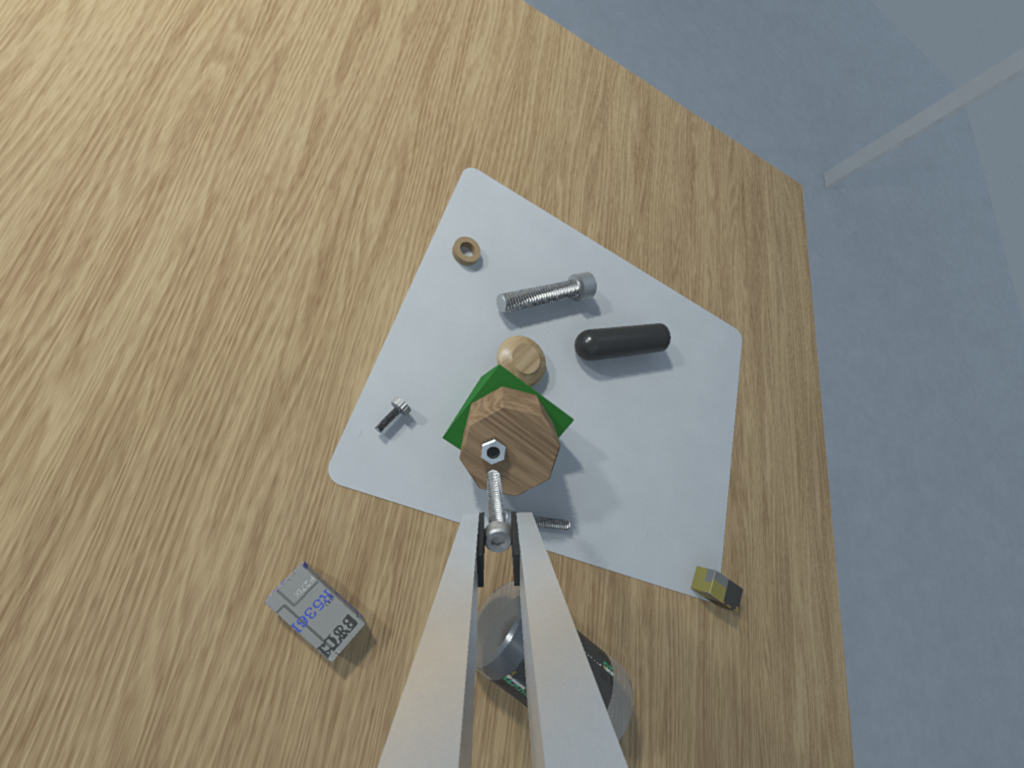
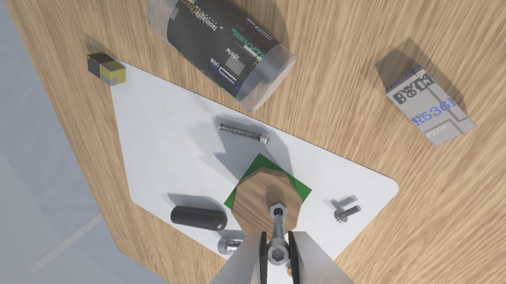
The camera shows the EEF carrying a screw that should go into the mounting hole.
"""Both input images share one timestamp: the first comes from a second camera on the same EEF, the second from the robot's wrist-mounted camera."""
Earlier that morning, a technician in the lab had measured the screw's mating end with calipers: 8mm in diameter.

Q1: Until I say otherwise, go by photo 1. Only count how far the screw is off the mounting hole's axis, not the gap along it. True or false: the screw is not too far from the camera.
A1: False

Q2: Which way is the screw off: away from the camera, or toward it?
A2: away

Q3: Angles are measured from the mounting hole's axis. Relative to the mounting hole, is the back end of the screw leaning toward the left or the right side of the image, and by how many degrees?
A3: Toward the right side, 2 degrees
